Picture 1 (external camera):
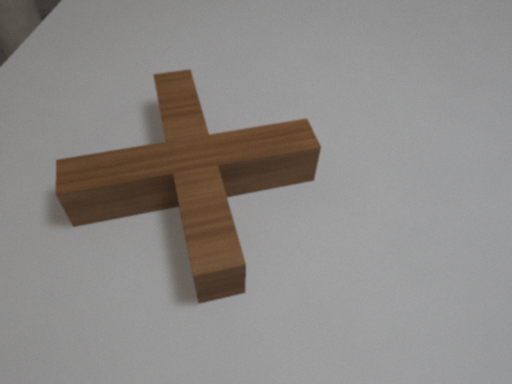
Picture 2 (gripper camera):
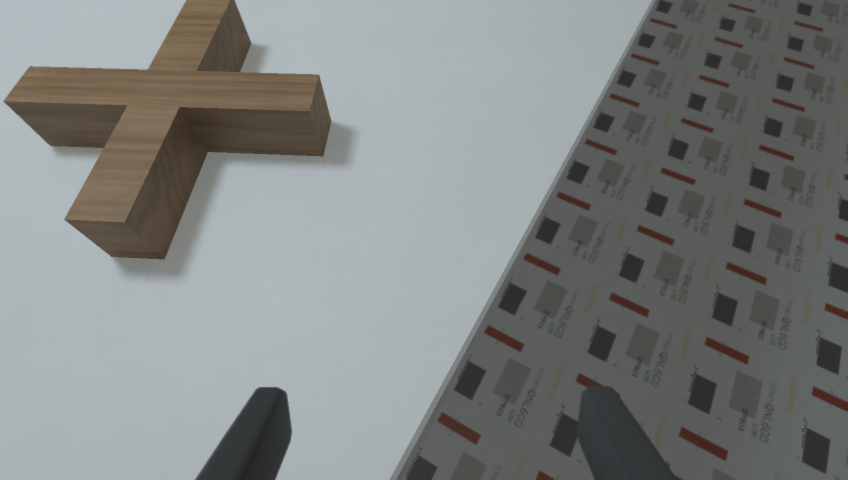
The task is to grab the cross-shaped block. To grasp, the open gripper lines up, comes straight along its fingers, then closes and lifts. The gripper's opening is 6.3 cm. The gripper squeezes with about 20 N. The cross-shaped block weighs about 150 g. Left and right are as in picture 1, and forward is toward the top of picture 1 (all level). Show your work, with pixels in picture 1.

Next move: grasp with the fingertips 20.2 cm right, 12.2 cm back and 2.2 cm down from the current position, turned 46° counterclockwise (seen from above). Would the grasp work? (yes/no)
Open fingertips: (191, 164) and (248, 91)
Their height above the table: 6.4 cm
Way in: clear.
Between the pads: nothing. They close 3.2 cm to the side of it.
Answer: no
